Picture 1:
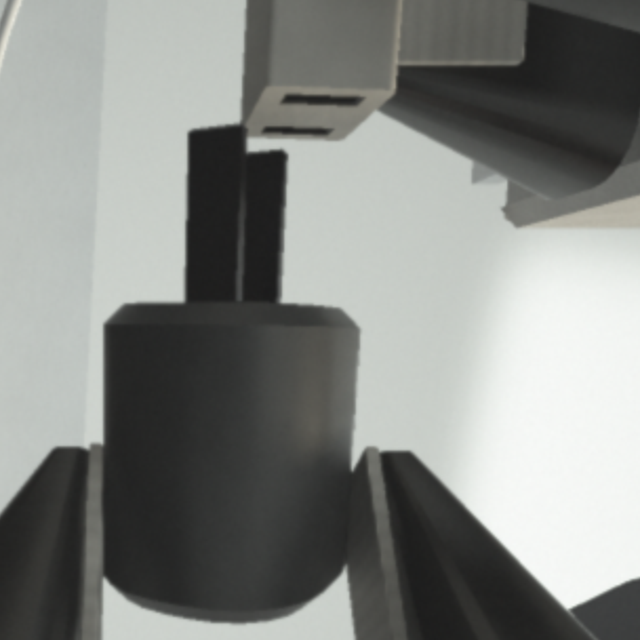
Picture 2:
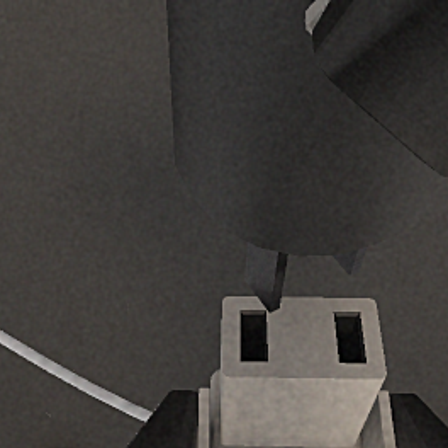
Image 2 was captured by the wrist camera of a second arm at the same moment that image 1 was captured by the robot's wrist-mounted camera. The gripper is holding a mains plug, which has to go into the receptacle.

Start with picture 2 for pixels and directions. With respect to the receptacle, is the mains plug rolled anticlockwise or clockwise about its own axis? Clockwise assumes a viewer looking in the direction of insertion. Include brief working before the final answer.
Across its tip, its midline runs from [256, 298] to [345, 258]
Matched to the receptacle, that would run from [248, 277] to [354, 278]
So it's rolled about 30° anticlockwise
=> anticlockwise
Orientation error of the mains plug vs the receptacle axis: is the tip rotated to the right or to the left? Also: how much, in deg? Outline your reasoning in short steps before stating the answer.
Tip at [301, 278]
20 mm back along its center line: [326, 151]
If it were straight, that would be at [326, 150]
The difference has a component of 0.7 px to the right
At about 9.44 px/mm, that's 0.7 / 9.44 = 0.1 mm
Its back end leans asin(0.1 / 20) = 0° that way
=> 0 degrees
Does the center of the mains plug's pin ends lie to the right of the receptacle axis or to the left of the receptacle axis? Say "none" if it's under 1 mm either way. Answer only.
left
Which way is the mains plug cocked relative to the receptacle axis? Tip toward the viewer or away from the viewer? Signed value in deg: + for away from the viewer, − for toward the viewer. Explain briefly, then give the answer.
If it were straight, the mains plug would be seen about 42° from end-on
It's seen about 42° from end-on
Its back end leans 42 - 42 = 0°
=> 0
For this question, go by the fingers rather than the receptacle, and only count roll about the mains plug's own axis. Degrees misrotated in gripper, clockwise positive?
-30°
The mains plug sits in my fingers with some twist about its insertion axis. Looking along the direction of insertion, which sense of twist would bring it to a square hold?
Clockwise
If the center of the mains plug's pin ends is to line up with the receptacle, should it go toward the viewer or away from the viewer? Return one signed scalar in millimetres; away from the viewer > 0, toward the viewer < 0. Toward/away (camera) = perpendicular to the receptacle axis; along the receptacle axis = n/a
-7.4
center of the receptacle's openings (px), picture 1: [309, 116]
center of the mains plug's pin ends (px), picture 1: [240, 139]
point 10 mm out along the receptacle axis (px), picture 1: [303, 209]
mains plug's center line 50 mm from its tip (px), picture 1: [225, 565]
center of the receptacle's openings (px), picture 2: [301, 336]
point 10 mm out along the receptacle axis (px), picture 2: [312, 285]
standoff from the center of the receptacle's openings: 2.7 mm
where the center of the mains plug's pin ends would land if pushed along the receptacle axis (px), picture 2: [299, 291]
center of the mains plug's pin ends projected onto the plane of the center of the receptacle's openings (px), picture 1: [242, 114]
